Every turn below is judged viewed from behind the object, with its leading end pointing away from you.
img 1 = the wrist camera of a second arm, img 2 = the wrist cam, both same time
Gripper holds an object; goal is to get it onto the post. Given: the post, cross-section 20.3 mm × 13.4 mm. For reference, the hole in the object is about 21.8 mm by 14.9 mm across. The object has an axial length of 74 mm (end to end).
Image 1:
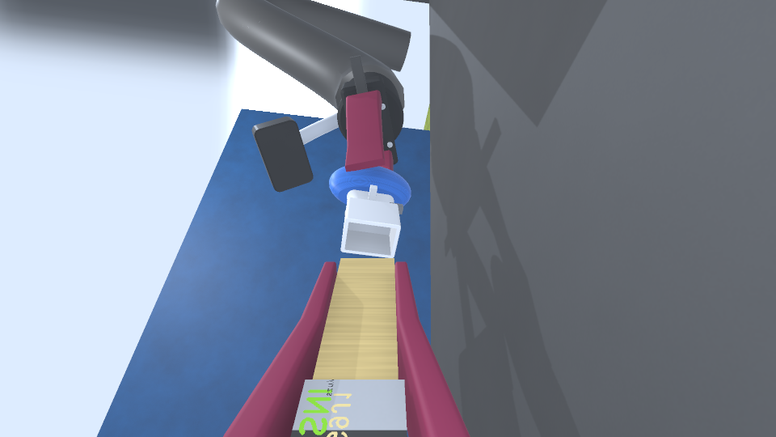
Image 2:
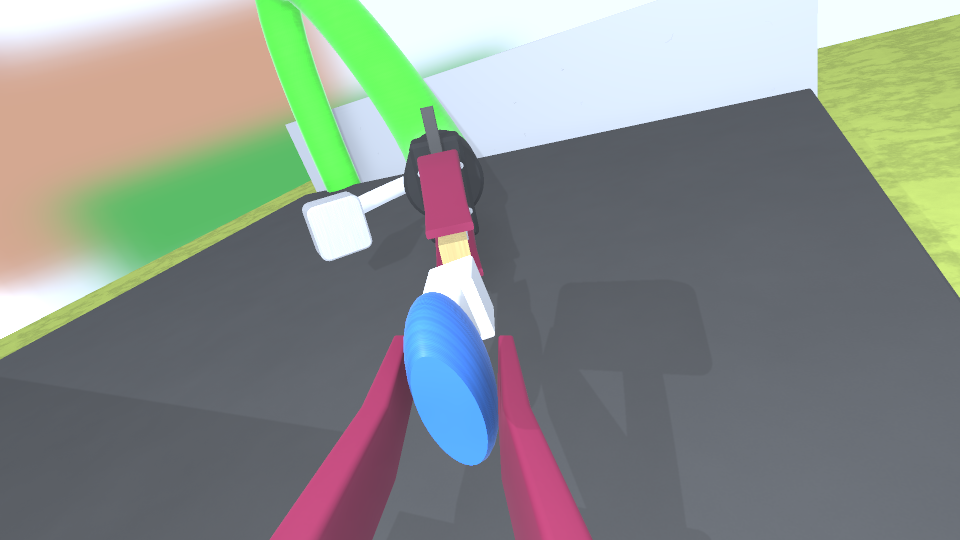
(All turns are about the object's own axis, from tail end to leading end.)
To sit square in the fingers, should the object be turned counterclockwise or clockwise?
clockwise
